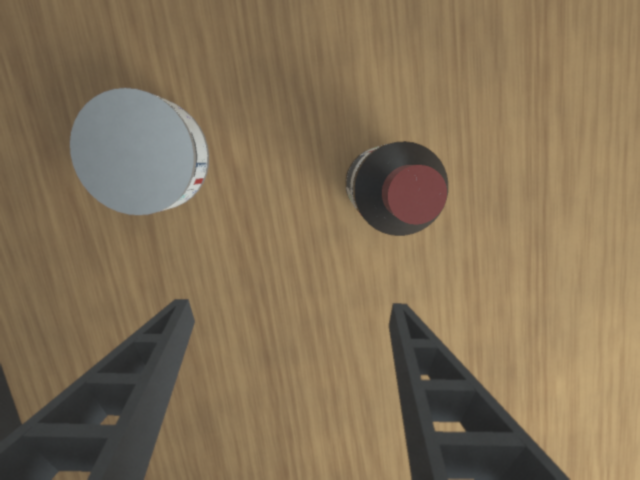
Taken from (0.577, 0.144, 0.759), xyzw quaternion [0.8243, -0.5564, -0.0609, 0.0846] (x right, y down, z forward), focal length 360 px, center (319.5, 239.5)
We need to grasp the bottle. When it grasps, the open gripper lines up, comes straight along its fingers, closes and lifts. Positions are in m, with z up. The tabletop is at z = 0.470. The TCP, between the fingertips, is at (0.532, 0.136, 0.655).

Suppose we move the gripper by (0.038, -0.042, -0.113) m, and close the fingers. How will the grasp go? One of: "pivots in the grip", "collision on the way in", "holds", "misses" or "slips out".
holds
